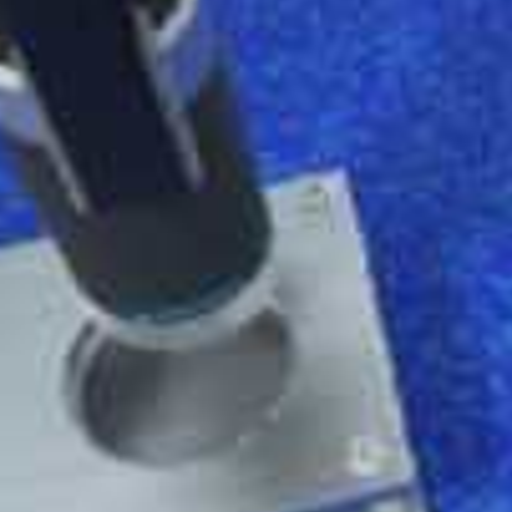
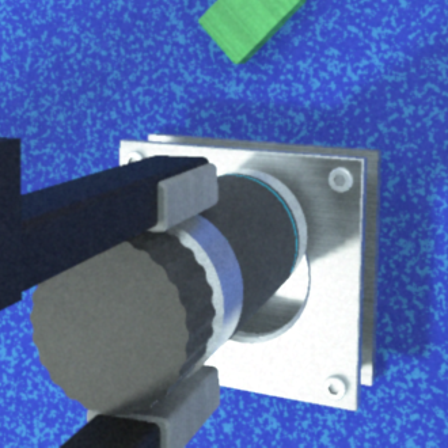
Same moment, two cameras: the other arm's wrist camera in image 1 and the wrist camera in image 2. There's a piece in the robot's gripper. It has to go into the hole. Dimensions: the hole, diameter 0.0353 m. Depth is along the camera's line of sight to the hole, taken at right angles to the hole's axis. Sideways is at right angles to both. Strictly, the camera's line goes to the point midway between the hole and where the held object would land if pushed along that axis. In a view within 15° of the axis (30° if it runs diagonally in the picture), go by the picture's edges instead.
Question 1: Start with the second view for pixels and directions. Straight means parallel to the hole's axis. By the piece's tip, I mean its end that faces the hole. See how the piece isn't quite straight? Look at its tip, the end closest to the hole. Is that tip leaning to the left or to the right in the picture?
Left
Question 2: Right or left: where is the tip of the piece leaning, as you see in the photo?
left
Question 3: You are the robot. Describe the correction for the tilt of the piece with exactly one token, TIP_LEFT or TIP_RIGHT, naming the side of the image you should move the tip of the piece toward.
TIP_RIGHT
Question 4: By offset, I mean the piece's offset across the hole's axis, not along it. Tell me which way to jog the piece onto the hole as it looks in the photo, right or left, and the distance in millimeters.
Left, 4 millimeters
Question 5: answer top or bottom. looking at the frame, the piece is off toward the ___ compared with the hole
top
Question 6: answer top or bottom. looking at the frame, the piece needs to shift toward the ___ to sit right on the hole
bottom
